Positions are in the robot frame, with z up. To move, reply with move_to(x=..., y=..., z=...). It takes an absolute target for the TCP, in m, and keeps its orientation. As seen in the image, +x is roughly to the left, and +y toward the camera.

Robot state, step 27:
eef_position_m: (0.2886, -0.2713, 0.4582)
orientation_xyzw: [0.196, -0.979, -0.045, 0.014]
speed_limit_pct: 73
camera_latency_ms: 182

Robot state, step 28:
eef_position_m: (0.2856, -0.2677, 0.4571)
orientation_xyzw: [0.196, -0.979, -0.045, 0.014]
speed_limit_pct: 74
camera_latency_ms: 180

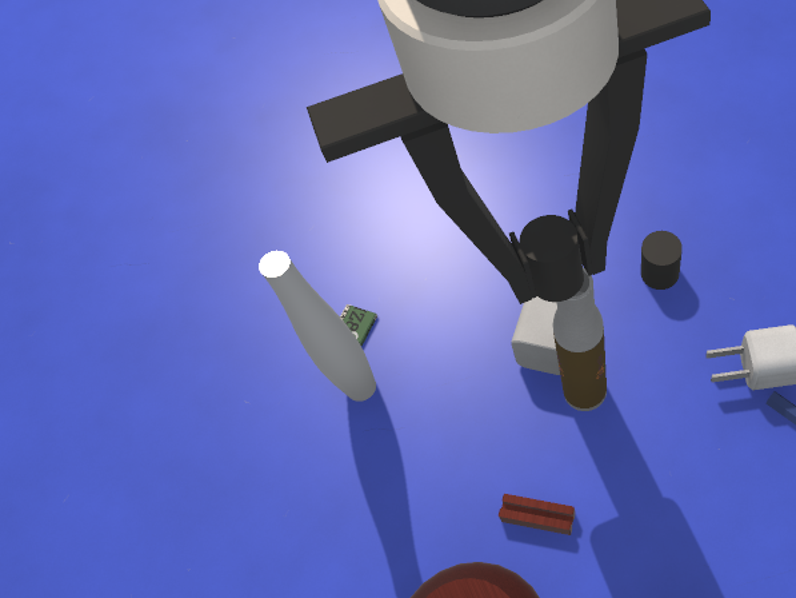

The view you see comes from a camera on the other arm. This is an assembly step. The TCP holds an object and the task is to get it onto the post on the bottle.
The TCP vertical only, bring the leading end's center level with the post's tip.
move_to(x=0.2856, y=-0.2677, z=0.4492)
